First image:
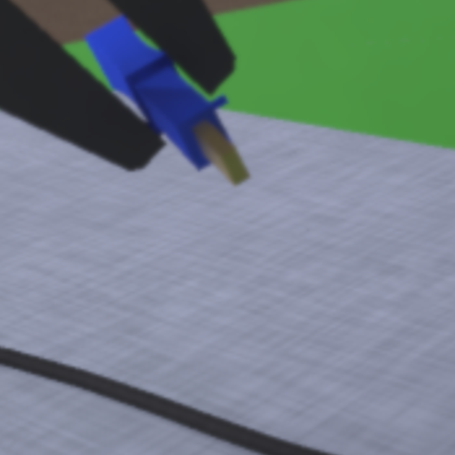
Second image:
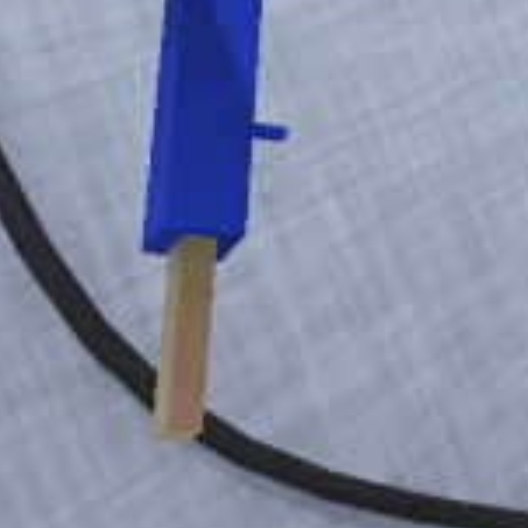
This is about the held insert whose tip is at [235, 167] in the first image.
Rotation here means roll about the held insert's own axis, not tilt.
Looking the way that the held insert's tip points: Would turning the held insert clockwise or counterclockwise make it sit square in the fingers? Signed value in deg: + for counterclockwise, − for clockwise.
-18.4
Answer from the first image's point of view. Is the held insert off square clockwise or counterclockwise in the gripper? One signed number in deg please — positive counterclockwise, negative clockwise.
-18.4
